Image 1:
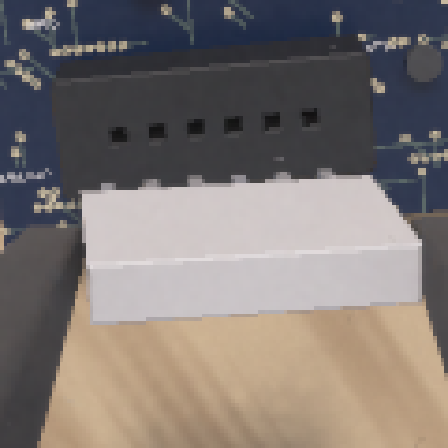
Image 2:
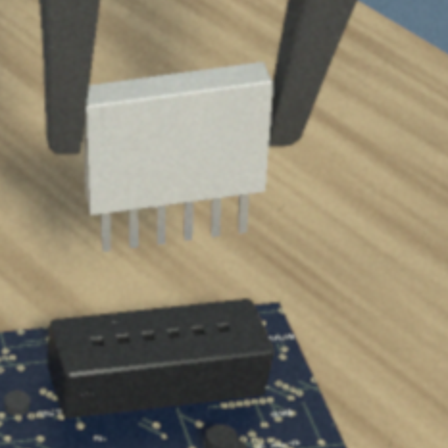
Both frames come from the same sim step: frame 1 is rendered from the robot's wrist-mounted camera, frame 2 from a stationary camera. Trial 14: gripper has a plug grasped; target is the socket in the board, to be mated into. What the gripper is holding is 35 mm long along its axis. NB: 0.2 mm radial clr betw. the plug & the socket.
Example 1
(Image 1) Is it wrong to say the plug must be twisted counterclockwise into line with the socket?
No

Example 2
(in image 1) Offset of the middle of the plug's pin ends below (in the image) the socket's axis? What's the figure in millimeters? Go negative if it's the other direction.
0.1

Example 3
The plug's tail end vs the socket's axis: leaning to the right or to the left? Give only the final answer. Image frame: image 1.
Right

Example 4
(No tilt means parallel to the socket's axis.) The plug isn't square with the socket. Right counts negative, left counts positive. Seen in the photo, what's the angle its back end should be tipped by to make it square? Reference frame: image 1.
6°
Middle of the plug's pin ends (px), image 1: (216, 182)
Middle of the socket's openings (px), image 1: (214, 128)
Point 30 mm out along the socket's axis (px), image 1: (217, 197)
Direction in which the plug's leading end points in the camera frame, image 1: [-0.11, -0.32, 0.94]
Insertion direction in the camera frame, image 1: [-0.01, -0.34, 0.94]
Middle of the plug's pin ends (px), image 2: (174, 239)
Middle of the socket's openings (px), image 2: (161, 334)
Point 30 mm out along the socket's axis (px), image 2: (177, 214)
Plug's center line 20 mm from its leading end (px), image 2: (175, 154)
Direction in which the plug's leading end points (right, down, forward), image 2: [0.09, 0.68, 0.73]
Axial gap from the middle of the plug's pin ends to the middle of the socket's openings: 24.0 mm
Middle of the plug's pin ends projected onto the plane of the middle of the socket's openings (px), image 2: (161, 334)
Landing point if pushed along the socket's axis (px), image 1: (214, 129)

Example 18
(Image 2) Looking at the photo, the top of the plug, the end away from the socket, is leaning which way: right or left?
left
